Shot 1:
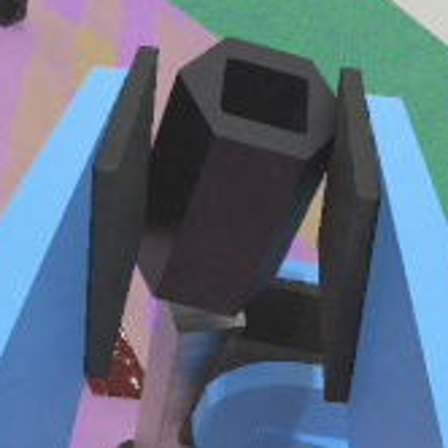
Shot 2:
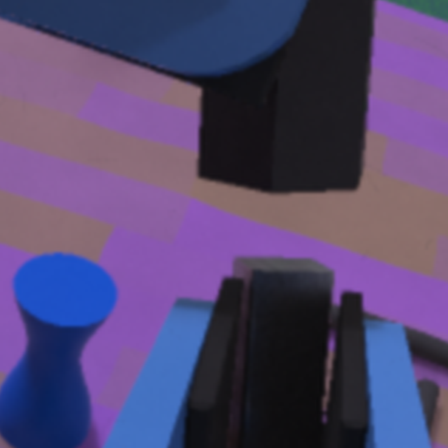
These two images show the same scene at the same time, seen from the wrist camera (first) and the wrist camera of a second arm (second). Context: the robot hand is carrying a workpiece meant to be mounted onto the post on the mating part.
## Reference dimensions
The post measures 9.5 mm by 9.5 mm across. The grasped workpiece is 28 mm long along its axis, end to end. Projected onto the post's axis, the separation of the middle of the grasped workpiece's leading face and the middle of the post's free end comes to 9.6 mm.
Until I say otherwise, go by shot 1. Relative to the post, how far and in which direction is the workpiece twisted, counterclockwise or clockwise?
It's twisted 21° clockwise.
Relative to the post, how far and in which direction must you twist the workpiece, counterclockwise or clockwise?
Twist it 21° counterclockwise.
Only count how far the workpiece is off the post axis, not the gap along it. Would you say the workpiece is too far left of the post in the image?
Yes
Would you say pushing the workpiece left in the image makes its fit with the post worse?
Yes
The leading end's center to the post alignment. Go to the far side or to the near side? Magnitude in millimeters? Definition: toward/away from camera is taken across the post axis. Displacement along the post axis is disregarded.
1 mm to the far side
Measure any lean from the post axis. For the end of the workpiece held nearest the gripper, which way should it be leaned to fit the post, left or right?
left
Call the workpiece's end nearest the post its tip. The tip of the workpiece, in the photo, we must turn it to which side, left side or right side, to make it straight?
right
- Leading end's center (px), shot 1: (199, 257)
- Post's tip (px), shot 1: (202, 302)
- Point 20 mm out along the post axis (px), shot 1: (225, 195)
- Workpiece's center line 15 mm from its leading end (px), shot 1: (233, 175)
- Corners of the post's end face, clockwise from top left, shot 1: (159, 279), (226, 271), (247, 325), (178, 334)
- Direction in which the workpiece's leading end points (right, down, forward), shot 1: [-0.32, 0.72, 0.61]
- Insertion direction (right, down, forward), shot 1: [-0.20, 0.75, 0.63]
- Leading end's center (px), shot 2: (282, 175)
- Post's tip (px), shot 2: (283, 263)
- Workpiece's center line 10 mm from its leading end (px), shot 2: (287, 87)
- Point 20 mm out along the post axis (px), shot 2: (297, 83)
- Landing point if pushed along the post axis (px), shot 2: (276, 260)
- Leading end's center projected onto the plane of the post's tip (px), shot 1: (189, 305)
